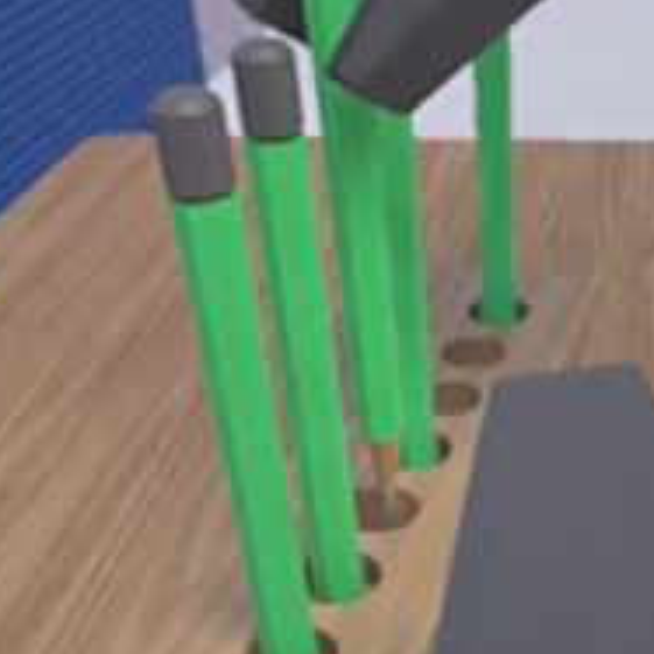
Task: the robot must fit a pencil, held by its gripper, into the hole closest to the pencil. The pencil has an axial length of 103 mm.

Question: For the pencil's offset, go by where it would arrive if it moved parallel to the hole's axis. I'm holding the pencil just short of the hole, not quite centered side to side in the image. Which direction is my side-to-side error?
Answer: Rightward.

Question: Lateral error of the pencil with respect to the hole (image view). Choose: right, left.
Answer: Right

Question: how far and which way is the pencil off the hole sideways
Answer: 1.7 mm right

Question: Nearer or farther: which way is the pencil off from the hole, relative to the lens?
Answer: Nearer
